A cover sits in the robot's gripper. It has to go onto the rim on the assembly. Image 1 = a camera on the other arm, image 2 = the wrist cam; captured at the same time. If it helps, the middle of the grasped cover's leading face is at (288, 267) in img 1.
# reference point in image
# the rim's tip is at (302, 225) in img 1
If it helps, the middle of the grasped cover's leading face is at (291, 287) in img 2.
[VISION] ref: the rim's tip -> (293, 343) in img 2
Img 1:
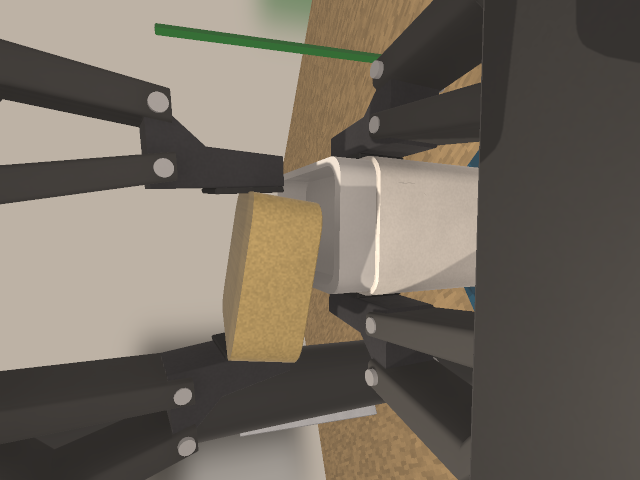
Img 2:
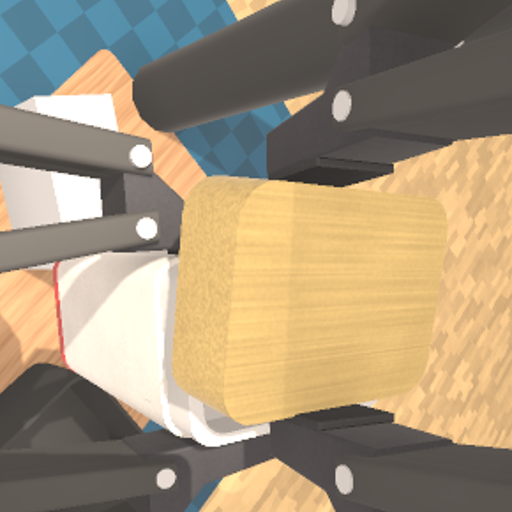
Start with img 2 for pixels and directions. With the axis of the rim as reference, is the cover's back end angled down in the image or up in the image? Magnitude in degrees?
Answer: down, 6°

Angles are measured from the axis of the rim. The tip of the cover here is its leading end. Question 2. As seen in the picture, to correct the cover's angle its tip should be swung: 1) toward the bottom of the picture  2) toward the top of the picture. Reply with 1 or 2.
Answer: 1

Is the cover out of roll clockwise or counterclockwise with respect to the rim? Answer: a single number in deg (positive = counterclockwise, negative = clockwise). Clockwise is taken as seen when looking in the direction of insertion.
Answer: -5

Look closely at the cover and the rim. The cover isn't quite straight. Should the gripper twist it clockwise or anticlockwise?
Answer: anticlockwise

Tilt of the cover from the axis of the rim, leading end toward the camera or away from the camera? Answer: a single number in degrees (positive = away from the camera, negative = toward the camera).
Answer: -9

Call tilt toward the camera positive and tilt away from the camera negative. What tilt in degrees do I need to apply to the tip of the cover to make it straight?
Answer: -9°

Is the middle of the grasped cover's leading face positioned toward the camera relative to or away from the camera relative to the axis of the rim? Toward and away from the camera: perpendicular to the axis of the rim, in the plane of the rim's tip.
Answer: toward

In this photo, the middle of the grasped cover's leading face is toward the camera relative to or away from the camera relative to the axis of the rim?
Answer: toward
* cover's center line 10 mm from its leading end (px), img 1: (258, 264)
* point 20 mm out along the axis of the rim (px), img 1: (244, 224)
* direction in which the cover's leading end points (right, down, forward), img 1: [0.94, 0.13, 0.31]
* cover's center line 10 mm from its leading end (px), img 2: (323, 295)
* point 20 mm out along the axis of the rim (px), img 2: (347, 355)
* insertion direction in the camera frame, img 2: [-0.53, -0.10, 0.84]
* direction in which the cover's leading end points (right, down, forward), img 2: [-0.64, -0.22, 0.74]
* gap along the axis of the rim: 7 mm
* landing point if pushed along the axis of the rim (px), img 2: (275, 285)
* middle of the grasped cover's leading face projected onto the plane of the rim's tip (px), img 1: (306, 267)

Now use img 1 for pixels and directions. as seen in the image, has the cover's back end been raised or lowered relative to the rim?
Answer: it's been raised.
